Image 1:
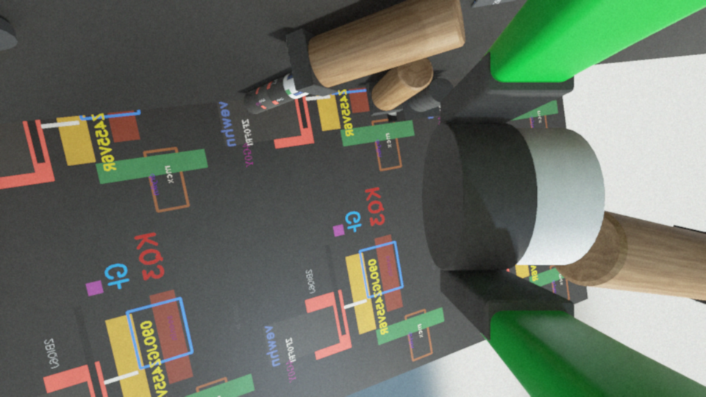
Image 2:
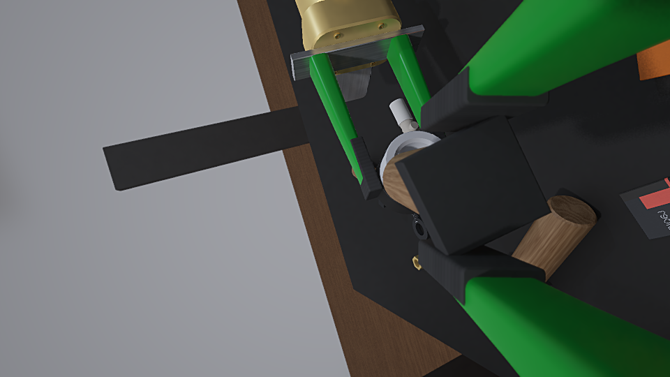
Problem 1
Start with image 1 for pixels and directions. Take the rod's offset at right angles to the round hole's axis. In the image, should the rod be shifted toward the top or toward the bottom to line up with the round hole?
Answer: Toward the top
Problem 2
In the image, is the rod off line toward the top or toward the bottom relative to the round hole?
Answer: Toward the bottom
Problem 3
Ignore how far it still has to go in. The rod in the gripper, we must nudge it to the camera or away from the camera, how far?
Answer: To the camera, 13 mm.
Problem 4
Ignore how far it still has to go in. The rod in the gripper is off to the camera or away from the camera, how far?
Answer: Away from the camera, 13 mm.
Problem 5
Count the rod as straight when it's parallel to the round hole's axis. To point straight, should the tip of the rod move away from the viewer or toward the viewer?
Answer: away
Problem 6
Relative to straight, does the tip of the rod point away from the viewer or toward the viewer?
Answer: toward
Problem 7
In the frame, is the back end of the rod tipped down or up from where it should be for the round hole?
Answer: down
